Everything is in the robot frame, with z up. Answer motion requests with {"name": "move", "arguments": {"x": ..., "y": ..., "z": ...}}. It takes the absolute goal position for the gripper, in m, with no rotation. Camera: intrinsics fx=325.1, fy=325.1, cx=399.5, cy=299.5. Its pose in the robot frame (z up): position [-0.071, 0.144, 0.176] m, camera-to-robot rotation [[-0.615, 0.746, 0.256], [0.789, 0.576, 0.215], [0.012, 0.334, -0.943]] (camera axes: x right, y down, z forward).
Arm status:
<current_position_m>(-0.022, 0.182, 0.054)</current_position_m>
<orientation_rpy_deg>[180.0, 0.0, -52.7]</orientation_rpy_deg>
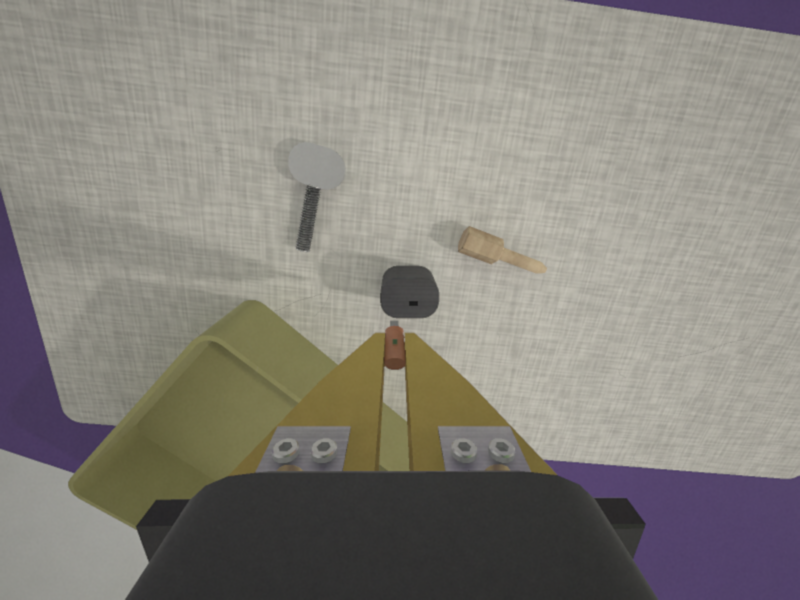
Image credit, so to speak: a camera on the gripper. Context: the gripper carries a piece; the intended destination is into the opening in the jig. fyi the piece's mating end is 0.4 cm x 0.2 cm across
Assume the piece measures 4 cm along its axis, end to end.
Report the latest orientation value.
[180.0, 0.0, -52.7]

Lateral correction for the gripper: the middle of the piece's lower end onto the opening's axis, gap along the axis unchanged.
{"name": "move", "arguments": {"x": -0.032, "y": 0.186, "z": 0.054}}

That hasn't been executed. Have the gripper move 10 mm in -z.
{"name": "move", "arguments": {"x": -0.022, "y": 0.182, "z": 0.044}}
